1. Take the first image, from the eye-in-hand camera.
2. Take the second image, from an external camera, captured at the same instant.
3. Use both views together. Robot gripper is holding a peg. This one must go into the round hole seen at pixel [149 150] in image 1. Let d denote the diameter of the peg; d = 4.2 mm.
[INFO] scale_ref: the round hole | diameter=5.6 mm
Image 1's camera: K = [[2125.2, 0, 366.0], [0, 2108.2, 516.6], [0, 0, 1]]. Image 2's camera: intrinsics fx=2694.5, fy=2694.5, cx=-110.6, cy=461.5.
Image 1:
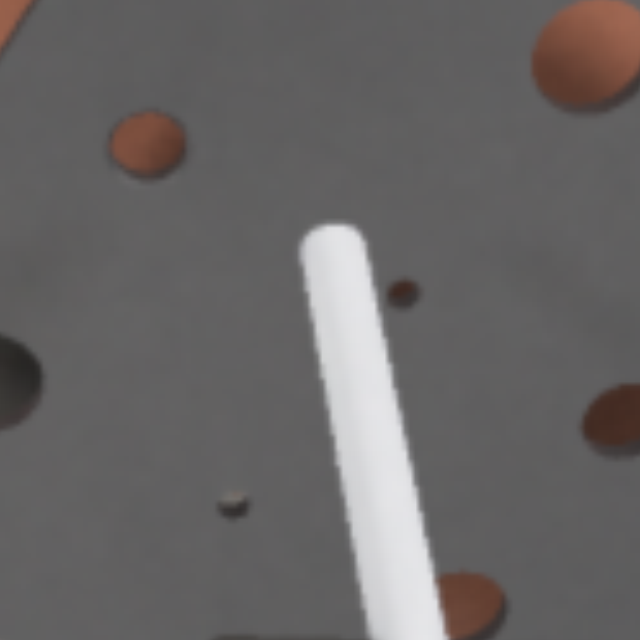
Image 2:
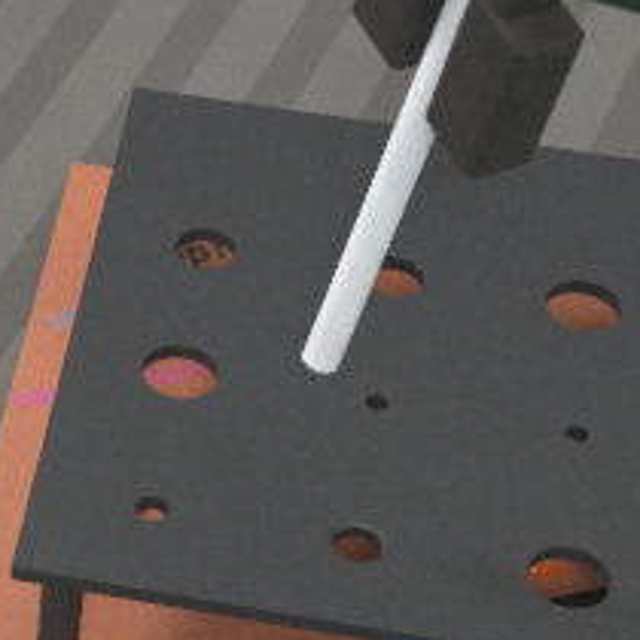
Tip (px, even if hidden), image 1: [331, 244]
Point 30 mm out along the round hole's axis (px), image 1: [185, 363]
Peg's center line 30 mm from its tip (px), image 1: [397, 584]
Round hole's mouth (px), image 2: [358, 542]
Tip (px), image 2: [318, 363]
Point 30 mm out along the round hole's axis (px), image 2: [397, 348]
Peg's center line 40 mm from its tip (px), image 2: [442, 65]
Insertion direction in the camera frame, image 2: [-0.02, 0.71, 0.70]
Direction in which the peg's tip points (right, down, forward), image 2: [-0.22, 0.74, 0.63]
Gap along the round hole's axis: 19 mm
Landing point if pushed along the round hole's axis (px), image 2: [297, 484]
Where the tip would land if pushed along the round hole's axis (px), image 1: [294, 119]
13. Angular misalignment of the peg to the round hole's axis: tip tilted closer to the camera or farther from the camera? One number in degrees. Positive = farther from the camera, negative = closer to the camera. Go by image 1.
-12
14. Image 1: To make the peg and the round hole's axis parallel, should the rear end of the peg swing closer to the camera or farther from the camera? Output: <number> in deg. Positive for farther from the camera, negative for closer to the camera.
-12
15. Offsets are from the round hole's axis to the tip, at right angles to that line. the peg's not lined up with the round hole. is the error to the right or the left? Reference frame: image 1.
to the right
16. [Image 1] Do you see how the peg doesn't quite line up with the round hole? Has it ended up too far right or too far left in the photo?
It's ended up too far right.
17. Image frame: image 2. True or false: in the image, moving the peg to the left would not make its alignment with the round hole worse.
False
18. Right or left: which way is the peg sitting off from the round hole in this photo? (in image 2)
left
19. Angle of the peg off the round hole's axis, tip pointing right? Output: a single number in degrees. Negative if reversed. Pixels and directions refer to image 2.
-10
